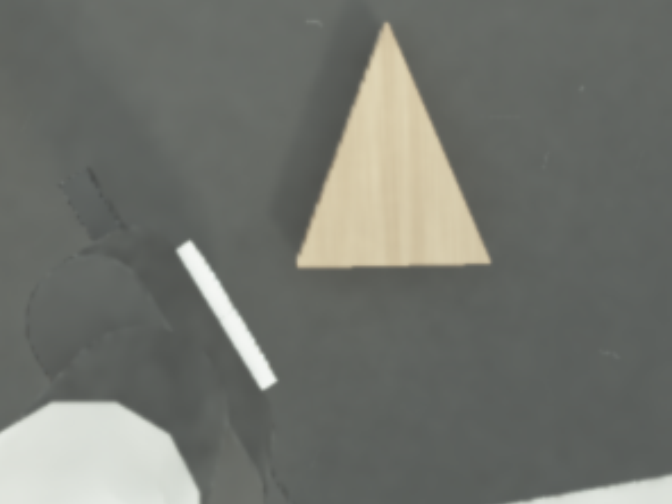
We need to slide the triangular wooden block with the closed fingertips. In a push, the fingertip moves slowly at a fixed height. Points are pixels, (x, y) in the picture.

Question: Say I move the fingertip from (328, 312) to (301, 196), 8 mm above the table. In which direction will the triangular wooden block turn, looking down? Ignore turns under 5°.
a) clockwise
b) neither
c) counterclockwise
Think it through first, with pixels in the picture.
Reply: In the picture, it goes mostly up.
The center of mass is at (388, 179).
The push's line passes left of the center of mass.
Pushing up, left of the center of mass, turns it clockwise.
Answer: a
